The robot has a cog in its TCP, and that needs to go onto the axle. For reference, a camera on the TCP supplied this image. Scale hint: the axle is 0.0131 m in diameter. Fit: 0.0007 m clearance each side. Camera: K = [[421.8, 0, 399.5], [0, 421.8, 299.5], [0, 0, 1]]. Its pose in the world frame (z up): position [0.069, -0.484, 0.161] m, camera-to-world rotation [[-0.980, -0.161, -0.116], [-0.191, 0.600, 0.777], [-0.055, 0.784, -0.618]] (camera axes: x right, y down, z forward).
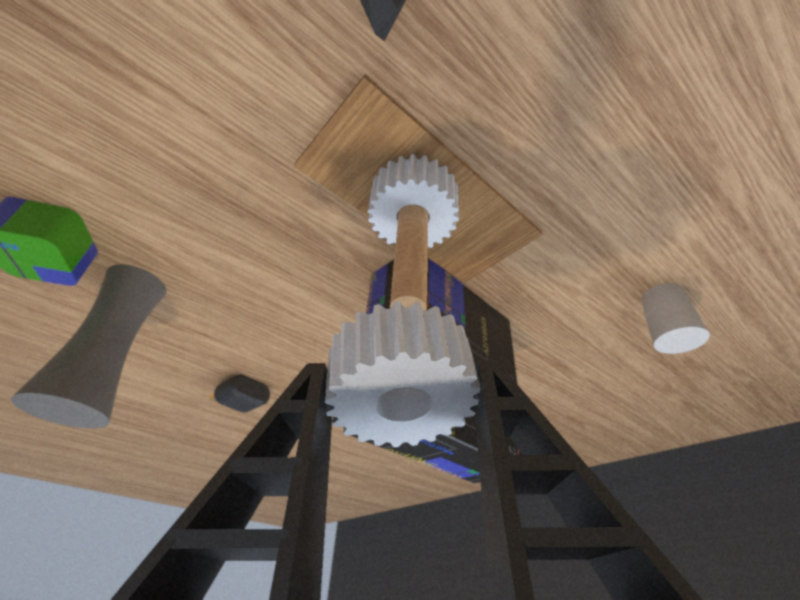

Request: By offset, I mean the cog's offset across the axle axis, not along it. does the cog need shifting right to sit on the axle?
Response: yes
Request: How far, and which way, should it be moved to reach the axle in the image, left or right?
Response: 2 mm right
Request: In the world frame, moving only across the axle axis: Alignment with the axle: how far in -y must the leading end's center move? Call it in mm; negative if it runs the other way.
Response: -18
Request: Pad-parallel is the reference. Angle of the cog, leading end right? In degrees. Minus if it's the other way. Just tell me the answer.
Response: -5
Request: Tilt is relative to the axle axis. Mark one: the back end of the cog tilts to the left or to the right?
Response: right
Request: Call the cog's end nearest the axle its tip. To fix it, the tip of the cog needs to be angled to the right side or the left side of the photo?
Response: It needs to be angled to the right side.
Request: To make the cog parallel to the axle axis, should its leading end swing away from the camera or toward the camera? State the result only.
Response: Toward
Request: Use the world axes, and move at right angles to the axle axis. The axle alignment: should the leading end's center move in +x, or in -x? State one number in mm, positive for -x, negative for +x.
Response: 5
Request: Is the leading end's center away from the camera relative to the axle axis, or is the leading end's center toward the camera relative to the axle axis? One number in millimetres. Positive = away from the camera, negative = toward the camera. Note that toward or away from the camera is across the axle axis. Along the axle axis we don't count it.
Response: -18
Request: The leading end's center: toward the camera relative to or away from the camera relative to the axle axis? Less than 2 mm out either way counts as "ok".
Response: Toward
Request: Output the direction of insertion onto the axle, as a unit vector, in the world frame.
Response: [0.00, 0.00, -1.00]
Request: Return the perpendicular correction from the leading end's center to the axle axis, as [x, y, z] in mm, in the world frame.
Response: [-5.1, 17.8, 0.0]
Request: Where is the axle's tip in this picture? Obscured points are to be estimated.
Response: (408, 307)
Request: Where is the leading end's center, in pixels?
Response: (399, 353)
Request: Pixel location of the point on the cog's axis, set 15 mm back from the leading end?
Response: (403, 397)
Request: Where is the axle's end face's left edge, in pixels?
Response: (390, 306)
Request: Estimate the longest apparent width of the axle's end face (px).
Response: 36 px
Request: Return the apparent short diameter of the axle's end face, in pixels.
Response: 22 px
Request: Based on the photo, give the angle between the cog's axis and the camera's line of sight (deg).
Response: 48°
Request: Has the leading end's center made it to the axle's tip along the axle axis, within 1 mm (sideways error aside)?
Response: No
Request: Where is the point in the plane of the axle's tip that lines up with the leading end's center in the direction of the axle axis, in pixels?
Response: (404, 273)
